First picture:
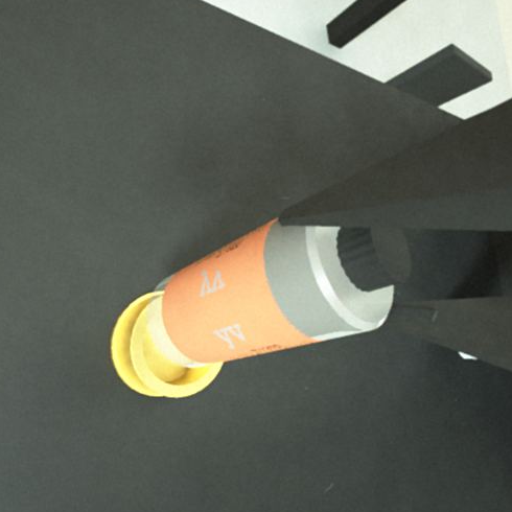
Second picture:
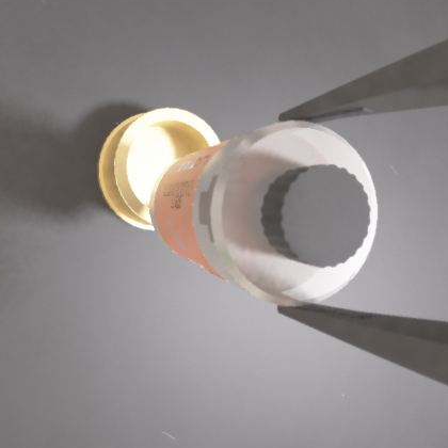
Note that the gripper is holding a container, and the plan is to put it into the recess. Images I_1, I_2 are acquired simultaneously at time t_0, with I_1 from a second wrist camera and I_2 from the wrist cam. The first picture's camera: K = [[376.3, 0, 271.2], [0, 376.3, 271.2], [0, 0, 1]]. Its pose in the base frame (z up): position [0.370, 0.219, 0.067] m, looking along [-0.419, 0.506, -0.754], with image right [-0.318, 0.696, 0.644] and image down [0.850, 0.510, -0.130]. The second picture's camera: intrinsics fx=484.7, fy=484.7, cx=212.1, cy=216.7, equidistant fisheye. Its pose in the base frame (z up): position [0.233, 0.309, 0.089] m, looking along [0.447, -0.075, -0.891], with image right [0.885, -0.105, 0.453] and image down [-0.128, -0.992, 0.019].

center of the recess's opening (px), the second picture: (172, 167)
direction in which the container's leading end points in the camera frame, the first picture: [-0.69, 0.29, 0.66]
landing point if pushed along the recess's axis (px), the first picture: (158, 321)
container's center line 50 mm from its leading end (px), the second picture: (238, 209)
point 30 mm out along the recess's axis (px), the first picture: (209, 343)
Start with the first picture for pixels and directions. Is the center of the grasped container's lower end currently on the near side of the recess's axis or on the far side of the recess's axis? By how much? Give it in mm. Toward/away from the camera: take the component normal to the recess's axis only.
near side, 16.1 mm
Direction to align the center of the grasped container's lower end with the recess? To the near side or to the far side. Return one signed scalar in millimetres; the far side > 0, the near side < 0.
16.1
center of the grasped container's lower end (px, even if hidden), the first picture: (189, 319)
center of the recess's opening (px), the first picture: (183, 342)
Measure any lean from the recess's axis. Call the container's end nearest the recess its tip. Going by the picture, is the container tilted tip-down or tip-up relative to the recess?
tip-down
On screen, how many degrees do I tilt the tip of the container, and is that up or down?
10°, up
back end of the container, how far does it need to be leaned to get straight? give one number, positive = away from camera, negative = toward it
-5°
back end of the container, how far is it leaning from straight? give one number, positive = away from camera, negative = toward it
+5°
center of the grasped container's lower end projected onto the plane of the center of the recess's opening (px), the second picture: (169, 206)
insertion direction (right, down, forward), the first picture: [-0.64, 0.13, 0.75]
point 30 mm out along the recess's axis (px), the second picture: (197, 162)
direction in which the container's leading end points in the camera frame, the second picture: [-0.28, -0.04, 0.96]
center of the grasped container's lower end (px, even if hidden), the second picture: (201, 206)
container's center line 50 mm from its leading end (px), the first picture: (255, 295)
